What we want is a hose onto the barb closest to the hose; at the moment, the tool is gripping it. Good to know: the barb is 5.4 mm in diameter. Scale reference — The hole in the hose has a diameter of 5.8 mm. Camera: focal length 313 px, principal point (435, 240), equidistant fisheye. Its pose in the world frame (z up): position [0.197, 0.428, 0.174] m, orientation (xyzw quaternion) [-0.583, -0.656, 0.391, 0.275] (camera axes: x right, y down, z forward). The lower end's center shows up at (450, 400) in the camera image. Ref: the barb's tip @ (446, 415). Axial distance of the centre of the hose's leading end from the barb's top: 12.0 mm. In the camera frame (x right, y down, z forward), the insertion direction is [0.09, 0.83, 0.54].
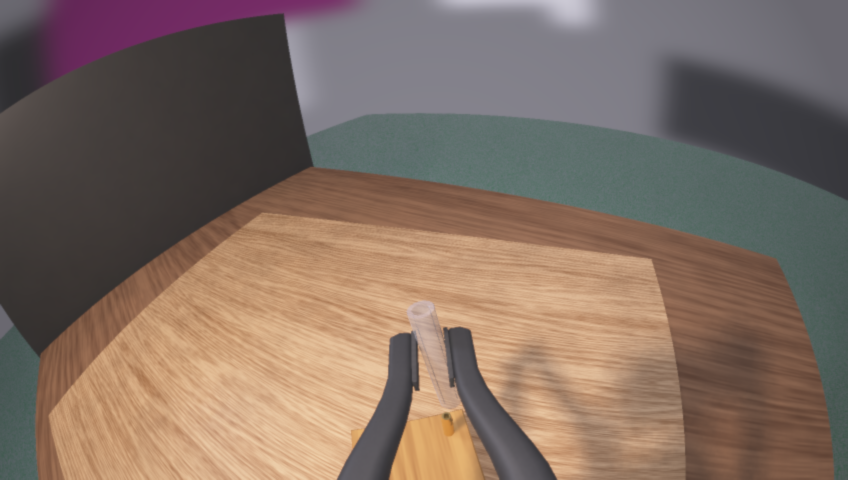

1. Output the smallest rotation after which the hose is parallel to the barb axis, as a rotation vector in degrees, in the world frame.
[-9, 6, 0]
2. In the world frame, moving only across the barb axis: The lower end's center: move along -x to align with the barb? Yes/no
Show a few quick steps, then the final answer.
Move right ≈ -2.9 mm, along [-0.27, 0.96, 0.00]
Move farther from the camera ≈ -1.4 mm, along [-0.96, -0.27, 0.00]
x: -2.9 × -0.27 + -1.4 × -0.96 = 2.1 mm
Answer: no
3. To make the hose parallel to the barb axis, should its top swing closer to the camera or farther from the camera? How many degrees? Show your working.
Lower end at (450, 400)
50 mm back along its center line: (420, 310)
If it were straight, that would be at (441, 323)
The difference has a component of 16.9 px farther from the camera
At about 2.34 px/mm, that's 16.9 / 2.34 = 7.2 mm
Its top leans asin(7.2 / 50) = 8° that way, so its lower end points closer to the camera
Answer: 8 deg closer
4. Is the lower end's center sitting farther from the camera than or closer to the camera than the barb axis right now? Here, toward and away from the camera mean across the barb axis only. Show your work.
Lower end at (450, 400), barb at (446, 415)
Gap along the axis ≈ 12.0 mm
Pushed straight on, it lands at (452, 412)
Its miss has a component of 2.7 px farther from the camera
Scale that way ≈ 1.94 px/mm
Offset = 2.7 / 1.94 = 1.4 mm
Answer: farther
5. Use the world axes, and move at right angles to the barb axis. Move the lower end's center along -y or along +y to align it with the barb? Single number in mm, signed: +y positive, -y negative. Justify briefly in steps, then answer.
Move right ≈ -2.9 mm, along [-0.27, 0.96, 0.00]
Move farther from the camera ≈ -1.4 mm, along [-0.96, -0.27, 0.00]
y: -2.9 × 0.96 + -1.4 × -0.27 = -2.4 mm
Answer: -2.4
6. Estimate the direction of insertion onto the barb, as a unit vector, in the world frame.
[0.00, 0.00, -1.00]
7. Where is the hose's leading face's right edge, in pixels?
(461, 398)
